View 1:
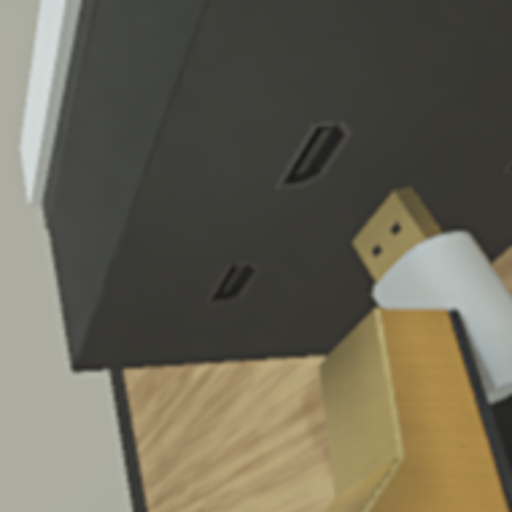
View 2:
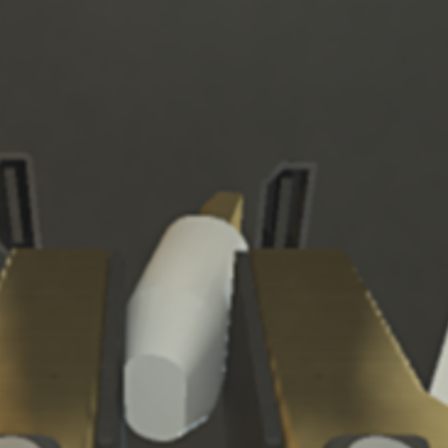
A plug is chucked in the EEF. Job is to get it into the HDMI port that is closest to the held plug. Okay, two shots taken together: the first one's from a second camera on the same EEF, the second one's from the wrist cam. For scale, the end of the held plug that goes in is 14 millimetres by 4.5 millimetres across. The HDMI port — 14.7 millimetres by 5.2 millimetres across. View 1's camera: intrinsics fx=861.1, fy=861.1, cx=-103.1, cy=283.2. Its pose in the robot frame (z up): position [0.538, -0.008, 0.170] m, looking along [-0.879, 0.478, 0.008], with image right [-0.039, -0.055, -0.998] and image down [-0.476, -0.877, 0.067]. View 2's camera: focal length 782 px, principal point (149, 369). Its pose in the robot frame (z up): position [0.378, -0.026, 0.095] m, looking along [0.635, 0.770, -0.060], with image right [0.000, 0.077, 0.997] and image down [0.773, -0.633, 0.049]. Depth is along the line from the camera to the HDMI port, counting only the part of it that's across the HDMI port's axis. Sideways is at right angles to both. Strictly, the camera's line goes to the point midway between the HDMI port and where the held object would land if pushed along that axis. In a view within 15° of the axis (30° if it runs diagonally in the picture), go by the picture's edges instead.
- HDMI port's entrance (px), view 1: (315, 156)
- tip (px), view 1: (385, 213)
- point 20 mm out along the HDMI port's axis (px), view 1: (355, 268)
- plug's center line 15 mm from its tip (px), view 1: (440, 298)
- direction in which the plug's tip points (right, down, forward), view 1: [-0.26, -0.84, 0.47]
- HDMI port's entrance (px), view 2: (283, 219)
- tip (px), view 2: (220, 243)
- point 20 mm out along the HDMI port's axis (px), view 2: (292, 305)
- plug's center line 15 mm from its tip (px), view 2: (191, 311)
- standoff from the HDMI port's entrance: 10.0 mm
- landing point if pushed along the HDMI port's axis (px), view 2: (221, 204)
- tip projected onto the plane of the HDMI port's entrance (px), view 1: (364, 159)
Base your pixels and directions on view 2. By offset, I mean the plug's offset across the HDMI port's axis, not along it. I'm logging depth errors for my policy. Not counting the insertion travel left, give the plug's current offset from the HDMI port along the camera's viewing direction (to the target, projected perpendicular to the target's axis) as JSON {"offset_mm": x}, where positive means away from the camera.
{"offset_mm": -3.0}
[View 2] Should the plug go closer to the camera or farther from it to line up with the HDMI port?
Farther
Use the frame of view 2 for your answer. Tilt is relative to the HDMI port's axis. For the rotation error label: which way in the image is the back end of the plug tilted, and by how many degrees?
Left, 12°
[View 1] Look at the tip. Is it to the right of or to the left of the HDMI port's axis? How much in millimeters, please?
6.1 mm right
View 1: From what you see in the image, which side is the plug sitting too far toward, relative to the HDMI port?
The right
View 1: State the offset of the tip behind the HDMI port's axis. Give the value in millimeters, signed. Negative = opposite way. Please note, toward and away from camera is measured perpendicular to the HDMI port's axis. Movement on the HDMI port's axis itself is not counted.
+6.0
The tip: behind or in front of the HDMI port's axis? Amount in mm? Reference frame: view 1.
6.0 mm behind
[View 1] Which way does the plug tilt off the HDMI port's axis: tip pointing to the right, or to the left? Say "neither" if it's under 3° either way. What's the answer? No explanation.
left
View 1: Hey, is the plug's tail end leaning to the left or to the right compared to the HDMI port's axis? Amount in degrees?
10° right
